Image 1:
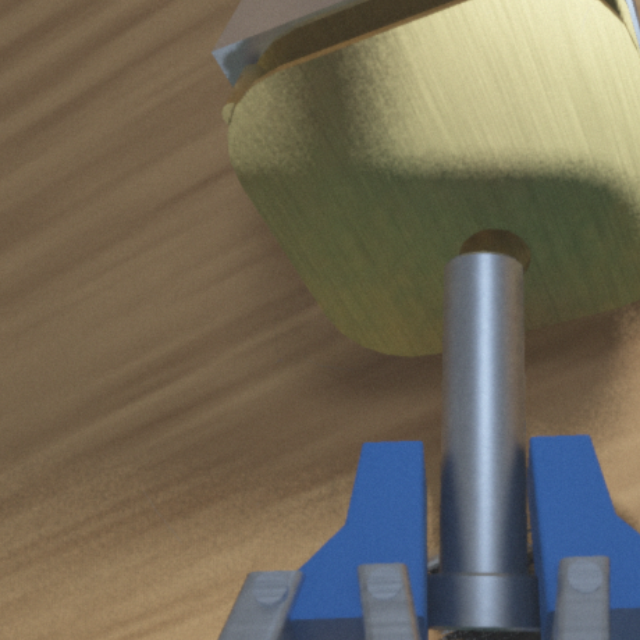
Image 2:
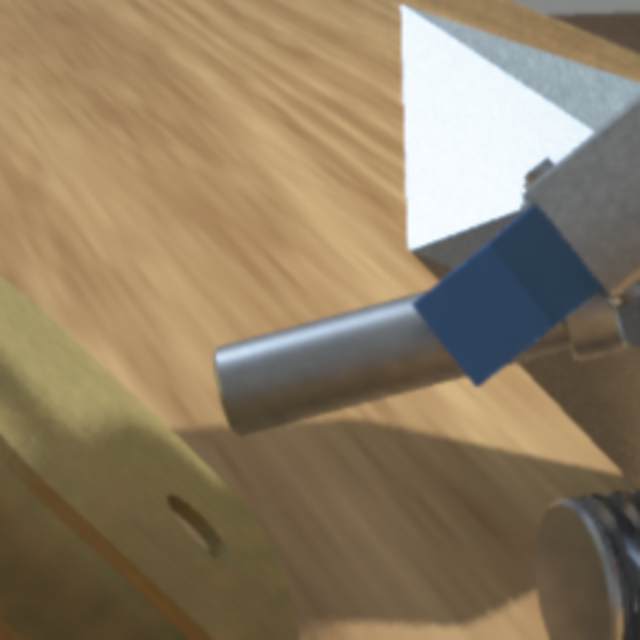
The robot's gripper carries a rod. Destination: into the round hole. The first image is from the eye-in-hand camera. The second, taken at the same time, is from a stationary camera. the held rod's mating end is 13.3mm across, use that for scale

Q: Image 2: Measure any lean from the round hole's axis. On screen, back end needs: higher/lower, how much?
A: Higher, 29°

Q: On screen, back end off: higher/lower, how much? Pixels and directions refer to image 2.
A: Lower, 29°

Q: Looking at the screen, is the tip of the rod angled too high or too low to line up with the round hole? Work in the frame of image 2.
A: Too high

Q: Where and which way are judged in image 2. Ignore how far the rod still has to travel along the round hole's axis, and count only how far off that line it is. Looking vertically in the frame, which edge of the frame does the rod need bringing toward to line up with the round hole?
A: The bottom edge

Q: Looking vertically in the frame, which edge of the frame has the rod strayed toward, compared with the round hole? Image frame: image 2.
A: The top edge

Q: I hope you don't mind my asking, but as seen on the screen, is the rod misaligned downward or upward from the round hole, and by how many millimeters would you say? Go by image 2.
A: Upward, 11.6 mm
